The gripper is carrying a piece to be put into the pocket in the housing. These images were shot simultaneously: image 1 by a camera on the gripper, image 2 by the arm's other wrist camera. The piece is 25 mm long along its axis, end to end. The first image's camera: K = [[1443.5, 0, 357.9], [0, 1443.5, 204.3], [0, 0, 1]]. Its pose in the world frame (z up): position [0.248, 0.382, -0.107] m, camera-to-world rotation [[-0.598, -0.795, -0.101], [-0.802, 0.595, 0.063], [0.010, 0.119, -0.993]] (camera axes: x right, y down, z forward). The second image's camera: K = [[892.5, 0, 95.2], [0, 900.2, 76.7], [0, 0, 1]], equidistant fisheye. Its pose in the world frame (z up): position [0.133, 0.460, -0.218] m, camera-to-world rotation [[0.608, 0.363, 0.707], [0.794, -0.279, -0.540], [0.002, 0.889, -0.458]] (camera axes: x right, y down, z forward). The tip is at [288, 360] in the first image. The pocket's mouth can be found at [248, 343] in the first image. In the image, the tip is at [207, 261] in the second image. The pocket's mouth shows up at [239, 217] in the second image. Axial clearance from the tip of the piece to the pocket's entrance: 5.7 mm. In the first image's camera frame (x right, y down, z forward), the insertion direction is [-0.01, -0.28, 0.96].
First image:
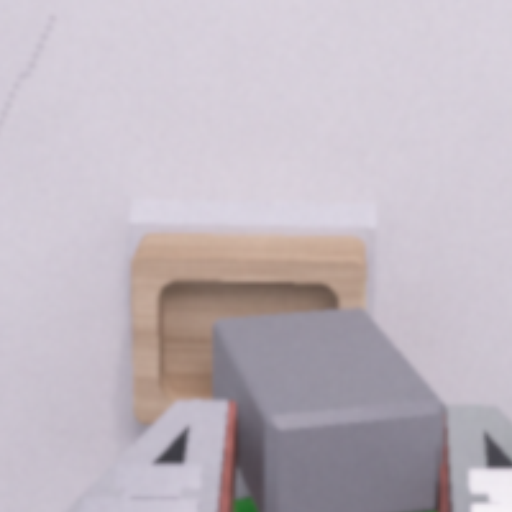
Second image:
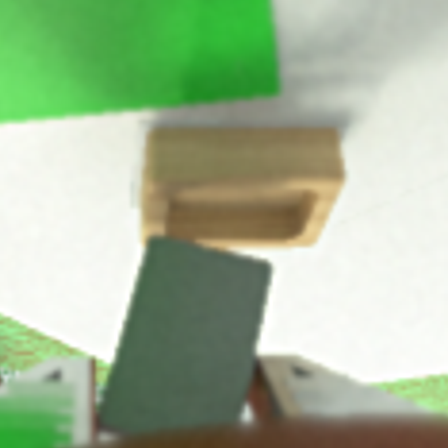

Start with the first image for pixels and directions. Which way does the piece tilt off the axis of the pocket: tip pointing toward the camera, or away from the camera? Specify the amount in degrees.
away, 3°

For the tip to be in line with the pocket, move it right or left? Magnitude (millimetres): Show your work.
Tip at [288, 360], pocket at [248, 343]
Gap along the axis ≈ 5.7 mm
Pushed straight in, it lands at [290, 338]
Its miss has a component of 41.0 px right
Scale that way ≈ 9.71 px/mm
Offset = 41.0 / 9.71 = 4.2 mm
Final answer: left, 4.2 mm

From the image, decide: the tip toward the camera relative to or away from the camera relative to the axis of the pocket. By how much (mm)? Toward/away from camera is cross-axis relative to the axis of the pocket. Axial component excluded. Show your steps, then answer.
The first image: tip at [288, 360], pocket at [248, 343]
The second image: tip at [207, 261], pocket at [239, 217]
Let g be the gap along the axis, d the offset away from the first image's camera, and s the offset to the right in the first image
s ≈ 4.2 mm
In the first image it looks 0.9 mm out along the axis: 0.38 g + 0.92 d - 0.03 s = 0.9
In the second image it looks 5.0 mm out along the axis: 0.89 g - 0.44 d - 0.14 s = 5.0
Solving: g = 5.7 mm, d = -1.2 mm
Final answer: toward, 1.2 mm

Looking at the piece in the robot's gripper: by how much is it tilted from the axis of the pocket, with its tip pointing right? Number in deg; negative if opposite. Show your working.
Tip at [288, 360]
20 mm back along its center line: [342, 444]
If it were straight, that would be at [278, 450]
The difference has a component of 62.0 px right
At about 11.59 px/mm, that's 62.0 / 11.59 = 5.3 mm
Its tail end leans asin(5.3 / 20) = 15° that way, so its tip points left
Final answer: -15
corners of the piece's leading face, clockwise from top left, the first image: [219, 323], [356, 312], [354, 395], [219, 408]
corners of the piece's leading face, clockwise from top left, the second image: [155, 232], [268, 259], [256, 288], [151, 263]
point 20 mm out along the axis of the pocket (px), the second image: [252, 369]
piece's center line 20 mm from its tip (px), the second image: [169, 415]
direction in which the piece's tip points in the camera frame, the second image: [0.27, -0.78, 0.57]
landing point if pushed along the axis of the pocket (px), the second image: [205, 220]

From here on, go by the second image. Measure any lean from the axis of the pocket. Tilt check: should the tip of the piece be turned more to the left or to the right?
left

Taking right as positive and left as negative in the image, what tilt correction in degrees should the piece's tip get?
-16°
